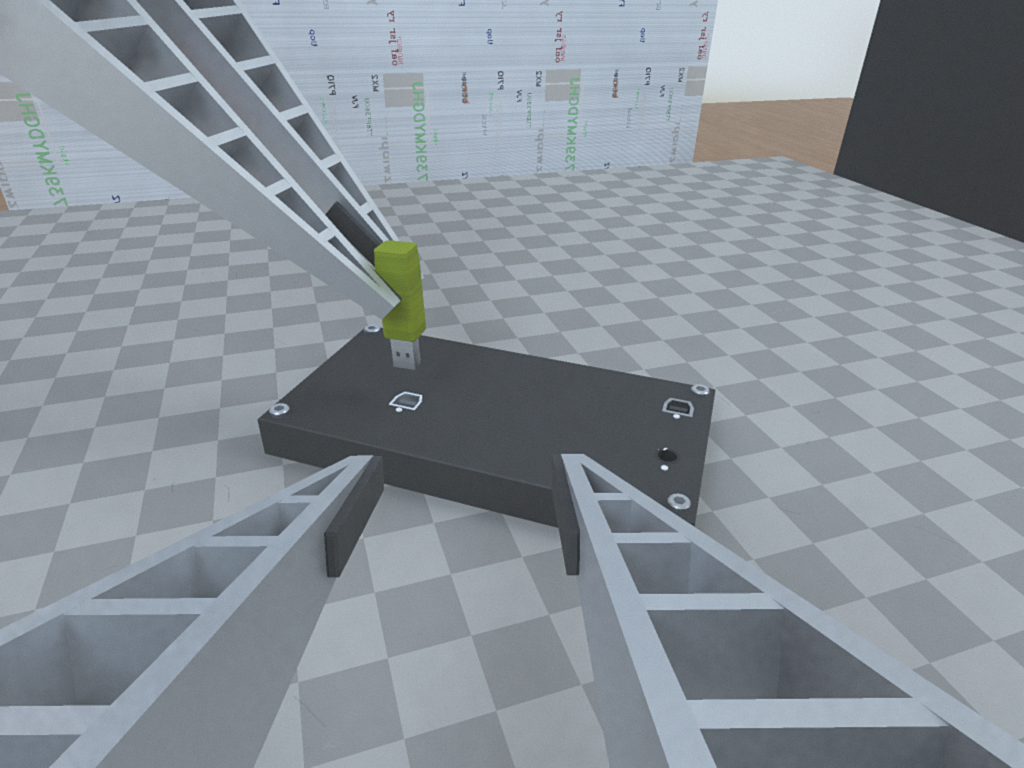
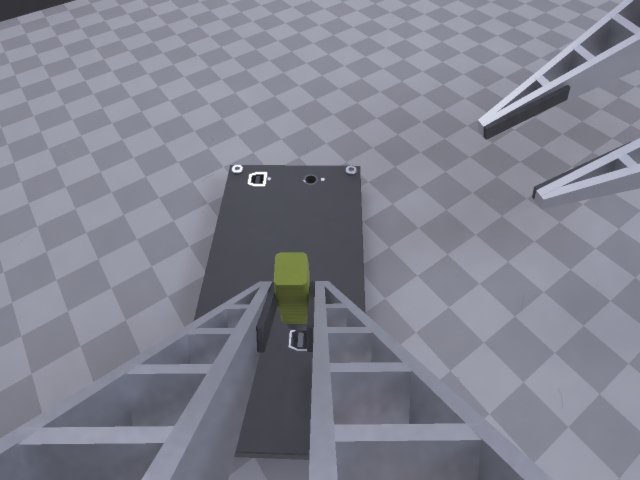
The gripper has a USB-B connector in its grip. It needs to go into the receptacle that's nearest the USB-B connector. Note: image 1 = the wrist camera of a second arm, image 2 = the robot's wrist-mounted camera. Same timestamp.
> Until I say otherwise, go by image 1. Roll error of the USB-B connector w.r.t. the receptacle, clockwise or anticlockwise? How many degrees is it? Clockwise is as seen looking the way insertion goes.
2 deg anticlockwise
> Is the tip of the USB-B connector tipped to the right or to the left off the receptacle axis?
Right
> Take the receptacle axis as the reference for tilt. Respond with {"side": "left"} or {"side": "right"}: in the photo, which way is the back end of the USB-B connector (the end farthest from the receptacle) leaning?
{"side": "left"}
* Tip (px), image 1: [408, 363]
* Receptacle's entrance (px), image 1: [407, 400]
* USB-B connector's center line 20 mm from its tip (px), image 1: [403, 312]
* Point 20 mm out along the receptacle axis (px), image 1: [403, 352]
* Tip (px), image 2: [297, 321]
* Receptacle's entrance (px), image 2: [300, 339]
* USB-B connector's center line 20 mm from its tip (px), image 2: [294, 299]
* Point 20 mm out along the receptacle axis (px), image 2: [296, 320]
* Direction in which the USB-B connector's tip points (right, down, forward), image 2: [0.00, 0.55, 0.83]
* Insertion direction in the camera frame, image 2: [0.02, 0.57, 0.82]
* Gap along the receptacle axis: 16 mm
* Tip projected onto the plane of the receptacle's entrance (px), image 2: [300, 335]
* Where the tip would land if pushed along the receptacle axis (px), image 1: [411, 401]
